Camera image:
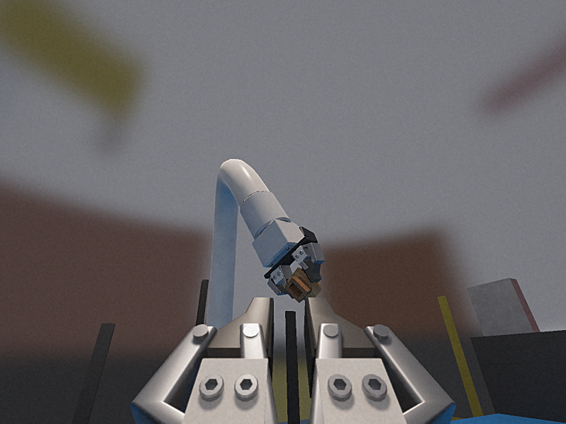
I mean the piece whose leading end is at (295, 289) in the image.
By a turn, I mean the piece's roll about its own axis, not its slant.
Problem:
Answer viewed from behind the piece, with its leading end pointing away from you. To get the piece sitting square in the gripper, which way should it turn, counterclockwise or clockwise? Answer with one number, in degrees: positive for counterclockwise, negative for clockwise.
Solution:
10
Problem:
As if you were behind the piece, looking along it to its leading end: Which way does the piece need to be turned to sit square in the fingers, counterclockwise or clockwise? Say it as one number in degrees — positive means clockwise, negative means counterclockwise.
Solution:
-10
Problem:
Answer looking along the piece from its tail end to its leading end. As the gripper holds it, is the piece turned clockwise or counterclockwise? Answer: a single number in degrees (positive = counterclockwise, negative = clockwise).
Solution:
-10
